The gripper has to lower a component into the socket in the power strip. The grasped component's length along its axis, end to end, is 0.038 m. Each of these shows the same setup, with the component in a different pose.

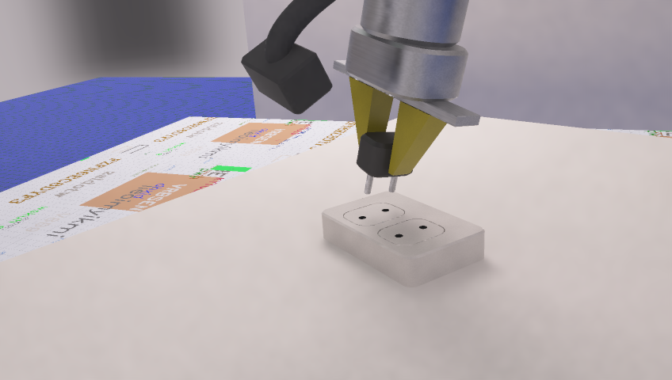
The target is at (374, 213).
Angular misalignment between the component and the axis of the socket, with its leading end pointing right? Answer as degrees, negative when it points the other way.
-12
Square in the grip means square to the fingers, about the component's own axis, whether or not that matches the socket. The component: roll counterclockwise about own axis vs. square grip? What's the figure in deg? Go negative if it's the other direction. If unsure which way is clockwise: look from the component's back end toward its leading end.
-6
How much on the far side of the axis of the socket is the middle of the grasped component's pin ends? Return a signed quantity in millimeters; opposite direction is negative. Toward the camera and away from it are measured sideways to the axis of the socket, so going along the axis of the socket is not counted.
5.1
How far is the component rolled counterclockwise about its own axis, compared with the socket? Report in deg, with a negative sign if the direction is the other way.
-6
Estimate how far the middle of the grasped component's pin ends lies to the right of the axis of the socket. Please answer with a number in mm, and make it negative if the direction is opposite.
4.2
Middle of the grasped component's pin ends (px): (379, 192)
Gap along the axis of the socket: 13.0 mm

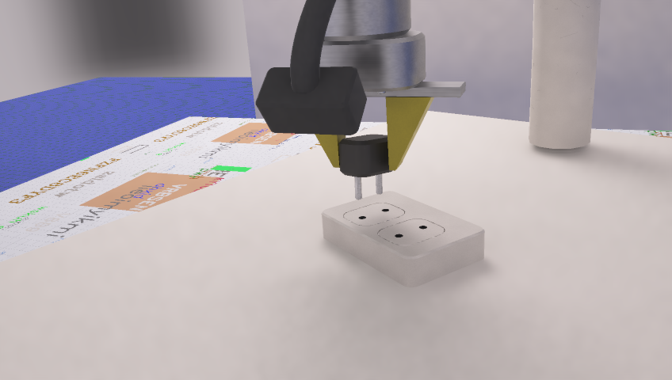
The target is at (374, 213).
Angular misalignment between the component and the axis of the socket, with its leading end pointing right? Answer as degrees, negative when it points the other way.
-1
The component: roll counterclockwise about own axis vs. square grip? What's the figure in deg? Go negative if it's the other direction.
-27
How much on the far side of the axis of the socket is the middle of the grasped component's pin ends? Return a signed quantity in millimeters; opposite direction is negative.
-1.6
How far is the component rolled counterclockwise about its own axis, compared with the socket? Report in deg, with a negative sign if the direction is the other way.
9
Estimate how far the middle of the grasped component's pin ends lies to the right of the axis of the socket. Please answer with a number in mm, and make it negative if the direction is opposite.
-2.6
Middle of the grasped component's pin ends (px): (369, 196)
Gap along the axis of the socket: 13.1 mm

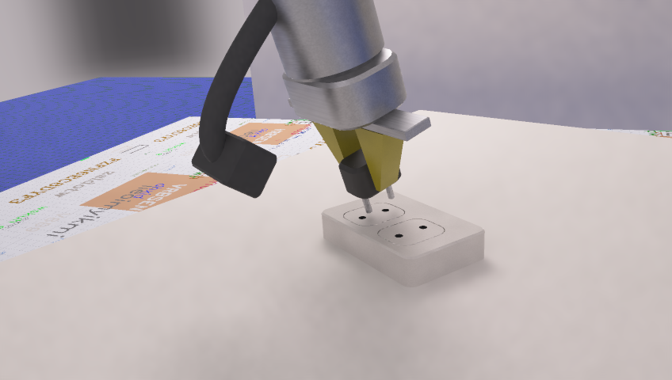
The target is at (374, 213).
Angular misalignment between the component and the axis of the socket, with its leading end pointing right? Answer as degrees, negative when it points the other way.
13
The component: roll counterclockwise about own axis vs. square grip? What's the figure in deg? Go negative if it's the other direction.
-3
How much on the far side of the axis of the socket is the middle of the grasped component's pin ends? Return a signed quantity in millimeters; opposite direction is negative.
3.1
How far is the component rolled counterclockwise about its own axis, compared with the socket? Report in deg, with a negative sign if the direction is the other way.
-2
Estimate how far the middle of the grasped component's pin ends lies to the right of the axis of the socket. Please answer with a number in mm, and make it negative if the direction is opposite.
4.7
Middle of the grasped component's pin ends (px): (380, 204)
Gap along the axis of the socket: 5.0 mm

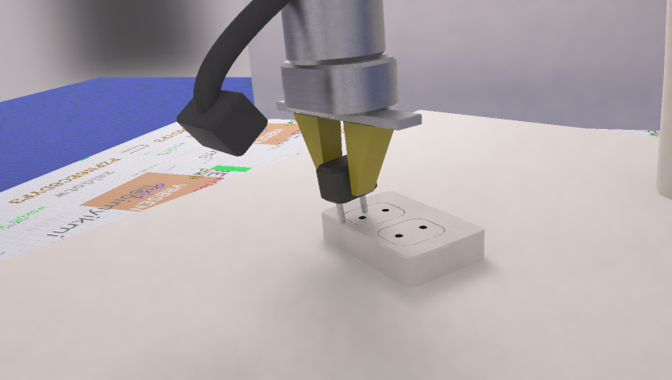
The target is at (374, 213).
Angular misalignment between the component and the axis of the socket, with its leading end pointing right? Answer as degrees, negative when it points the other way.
7
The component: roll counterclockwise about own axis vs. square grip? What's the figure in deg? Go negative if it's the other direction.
0
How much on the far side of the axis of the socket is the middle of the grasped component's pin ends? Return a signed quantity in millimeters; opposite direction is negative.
-6.3
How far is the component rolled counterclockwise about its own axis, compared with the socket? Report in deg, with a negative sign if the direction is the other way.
4
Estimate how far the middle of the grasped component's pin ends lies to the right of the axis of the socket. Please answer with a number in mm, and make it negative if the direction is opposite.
-13.2
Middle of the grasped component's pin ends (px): (354, 217)
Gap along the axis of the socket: 1.0 mm

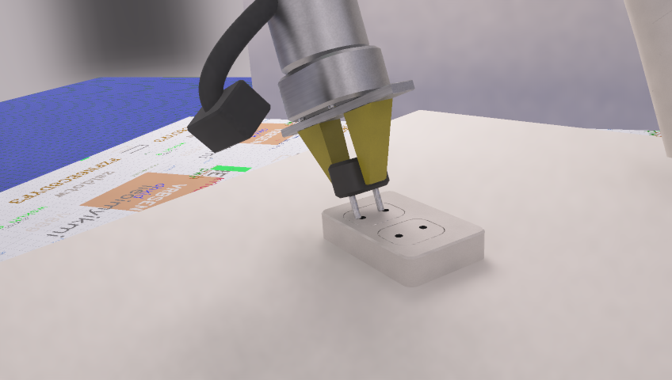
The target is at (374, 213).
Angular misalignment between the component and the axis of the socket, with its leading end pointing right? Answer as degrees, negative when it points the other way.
13
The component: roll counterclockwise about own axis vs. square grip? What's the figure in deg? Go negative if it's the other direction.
-6
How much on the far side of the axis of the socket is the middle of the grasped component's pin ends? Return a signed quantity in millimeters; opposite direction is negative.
-2.9
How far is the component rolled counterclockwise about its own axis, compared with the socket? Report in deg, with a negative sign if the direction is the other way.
1
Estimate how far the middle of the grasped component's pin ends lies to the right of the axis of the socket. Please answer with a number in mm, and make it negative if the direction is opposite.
-2.7
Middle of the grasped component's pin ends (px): (369, 214)
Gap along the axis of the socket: 0.8 mm

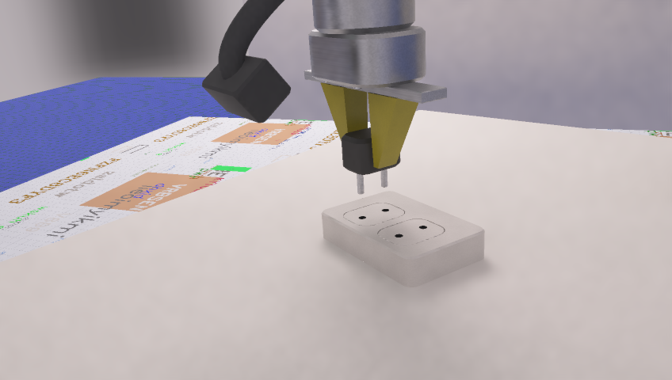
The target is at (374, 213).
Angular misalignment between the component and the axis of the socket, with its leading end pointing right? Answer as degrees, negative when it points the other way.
0
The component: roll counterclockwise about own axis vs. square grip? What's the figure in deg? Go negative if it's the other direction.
0
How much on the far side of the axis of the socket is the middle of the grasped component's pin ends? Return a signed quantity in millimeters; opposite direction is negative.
0.0
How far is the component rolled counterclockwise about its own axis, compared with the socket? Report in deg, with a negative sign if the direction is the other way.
0
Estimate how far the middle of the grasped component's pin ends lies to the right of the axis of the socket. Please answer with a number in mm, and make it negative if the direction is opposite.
0.0
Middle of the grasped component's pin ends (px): (372, 190)
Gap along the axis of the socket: 16.8 mm
